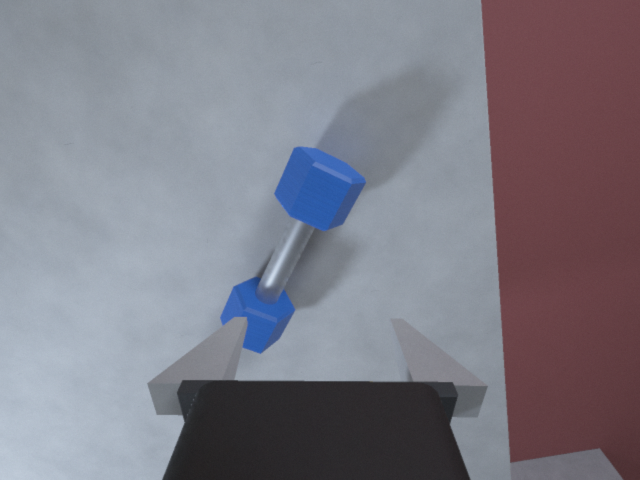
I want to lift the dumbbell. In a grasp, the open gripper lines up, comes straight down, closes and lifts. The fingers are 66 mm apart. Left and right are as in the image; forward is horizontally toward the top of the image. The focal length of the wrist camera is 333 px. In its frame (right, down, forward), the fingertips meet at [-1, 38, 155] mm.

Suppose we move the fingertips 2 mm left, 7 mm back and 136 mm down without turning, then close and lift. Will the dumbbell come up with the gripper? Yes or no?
No

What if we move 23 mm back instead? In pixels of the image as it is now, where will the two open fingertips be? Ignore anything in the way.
[251, 357] and [385, 358]

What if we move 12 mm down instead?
[251, 305] and [384, 306]

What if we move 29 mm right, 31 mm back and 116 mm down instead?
[314, 257] and [395, 258]

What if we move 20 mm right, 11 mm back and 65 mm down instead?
[299, 268] and [400, 268]

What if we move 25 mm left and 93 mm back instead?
[219, 446] and [331, 447]

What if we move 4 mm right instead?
[255, 320] and [397, 321]

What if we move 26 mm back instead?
[252, 361] and [384, 362]

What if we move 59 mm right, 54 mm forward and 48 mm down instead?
[368, 179] and [494, 180]
